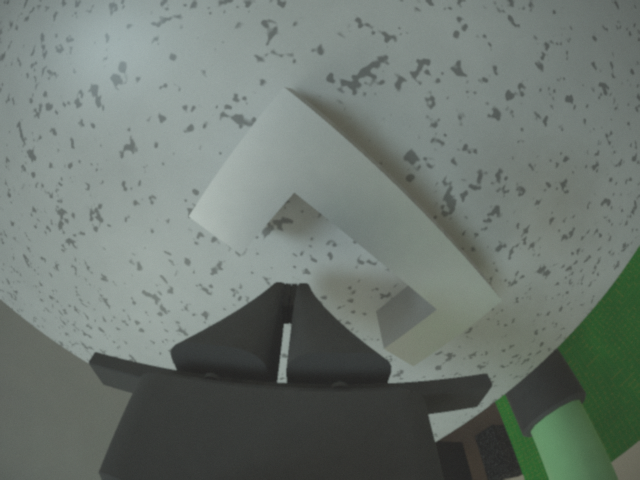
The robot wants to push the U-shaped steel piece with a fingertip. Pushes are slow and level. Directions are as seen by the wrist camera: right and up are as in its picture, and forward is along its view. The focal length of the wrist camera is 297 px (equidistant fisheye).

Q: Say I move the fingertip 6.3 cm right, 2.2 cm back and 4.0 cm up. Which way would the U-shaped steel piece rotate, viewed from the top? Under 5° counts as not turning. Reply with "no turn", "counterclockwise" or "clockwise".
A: clockwise
